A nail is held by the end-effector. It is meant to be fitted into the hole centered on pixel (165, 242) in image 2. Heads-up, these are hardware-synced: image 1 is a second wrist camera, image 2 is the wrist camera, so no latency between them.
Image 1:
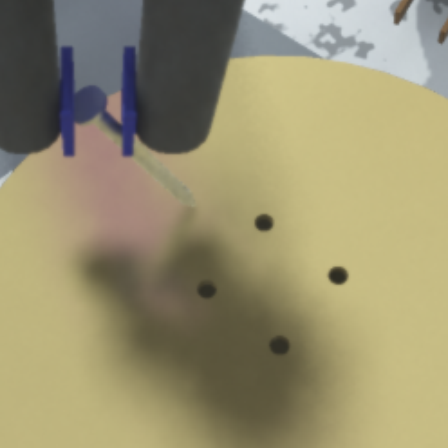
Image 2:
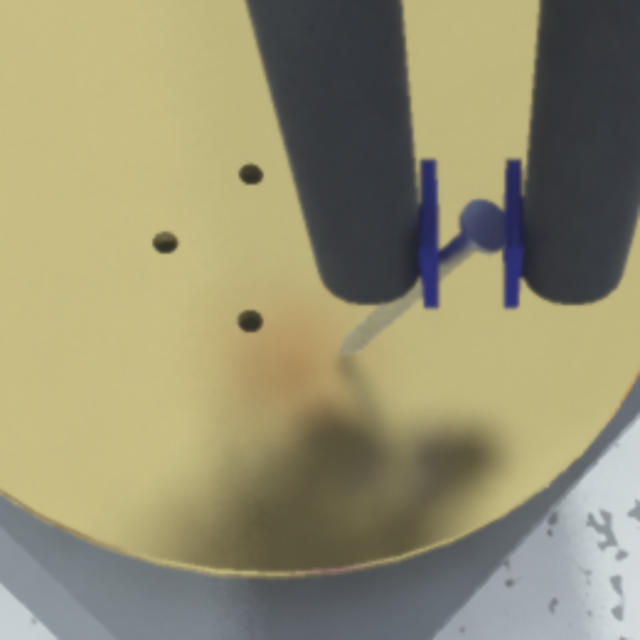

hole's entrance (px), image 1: (338, 275)
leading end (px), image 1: (195, 205)
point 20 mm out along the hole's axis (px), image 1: (350, 239)
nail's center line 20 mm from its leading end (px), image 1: (154, 167)
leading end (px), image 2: (339, 355)
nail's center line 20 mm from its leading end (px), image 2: (394, 306)
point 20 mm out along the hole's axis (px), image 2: (152, 171)
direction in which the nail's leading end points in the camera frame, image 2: [-0.50, 0.24, 0.83]
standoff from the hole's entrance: 0.2 mm
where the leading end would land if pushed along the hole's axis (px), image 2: (339, 355)
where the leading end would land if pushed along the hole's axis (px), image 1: (195, 206)

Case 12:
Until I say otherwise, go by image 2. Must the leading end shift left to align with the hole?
yes

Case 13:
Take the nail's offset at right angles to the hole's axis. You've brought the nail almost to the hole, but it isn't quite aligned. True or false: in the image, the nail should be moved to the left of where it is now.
True

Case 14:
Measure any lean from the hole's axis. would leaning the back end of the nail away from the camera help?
yes

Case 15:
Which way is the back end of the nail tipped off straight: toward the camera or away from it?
The back end is tipped toward the camera.

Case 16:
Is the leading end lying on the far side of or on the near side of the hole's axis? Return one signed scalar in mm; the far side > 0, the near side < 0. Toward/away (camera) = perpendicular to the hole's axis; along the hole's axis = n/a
-20.0

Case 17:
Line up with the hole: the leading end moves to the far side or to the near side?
far side

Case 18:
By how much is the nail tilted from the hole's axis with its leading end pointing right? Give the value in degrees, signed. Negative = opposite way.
-19.9
